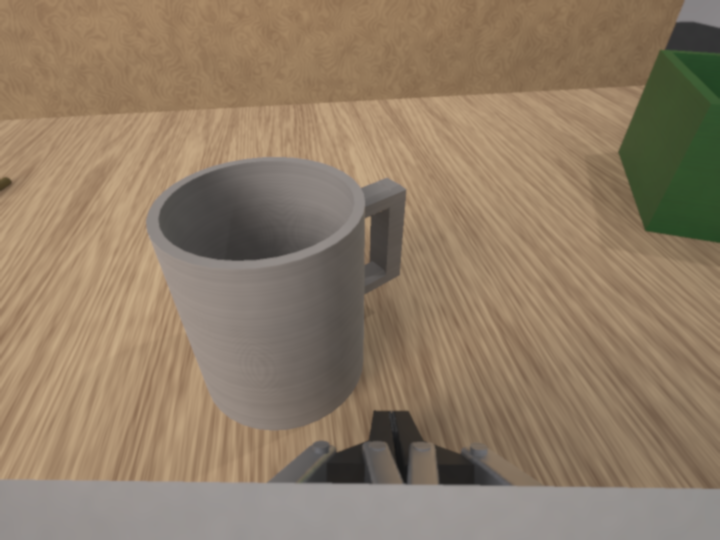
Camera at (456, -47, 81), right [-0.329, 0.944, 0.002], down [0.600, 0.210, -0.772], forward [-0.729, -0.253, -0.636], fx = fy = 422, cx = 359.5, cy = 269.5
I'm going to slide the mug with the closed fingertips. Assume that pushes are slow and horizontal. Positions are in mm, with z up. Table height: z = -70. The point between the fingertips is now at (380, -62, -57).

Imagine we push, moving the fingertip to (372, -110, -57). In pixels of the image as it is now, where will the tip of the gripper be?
(278, 382)

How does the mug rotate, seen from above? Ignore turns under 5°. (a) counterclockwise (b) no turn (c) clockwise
c
